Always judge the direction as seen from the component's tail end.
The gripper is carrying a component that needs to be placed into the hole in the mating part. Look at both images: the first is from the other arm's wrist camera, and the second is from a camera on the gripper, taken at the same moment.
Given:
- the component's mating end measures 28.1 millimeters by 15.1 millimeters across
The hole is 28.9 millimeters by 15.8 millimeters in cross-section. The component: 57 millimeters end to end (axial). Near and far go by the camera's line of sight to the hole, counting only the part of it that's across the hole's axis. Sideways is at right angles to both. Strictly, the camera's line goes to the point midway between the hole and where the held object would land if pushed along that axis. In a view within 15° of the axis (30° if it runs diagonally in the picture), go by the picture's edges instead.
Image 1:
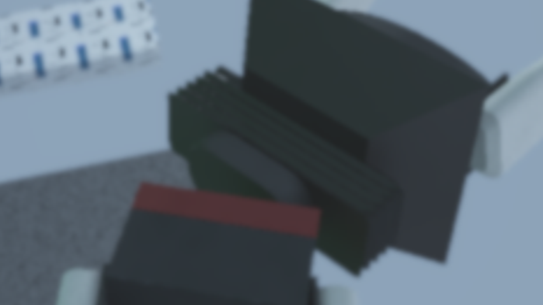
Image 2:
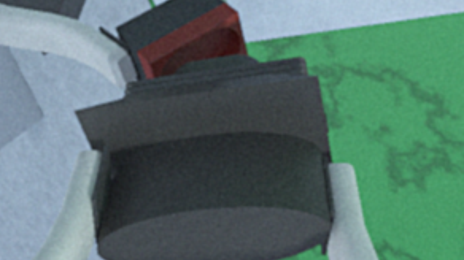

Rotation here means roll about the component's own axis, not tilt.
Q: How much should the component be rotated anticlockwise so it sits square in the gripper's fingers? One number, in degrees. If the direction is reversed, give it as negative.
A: -14
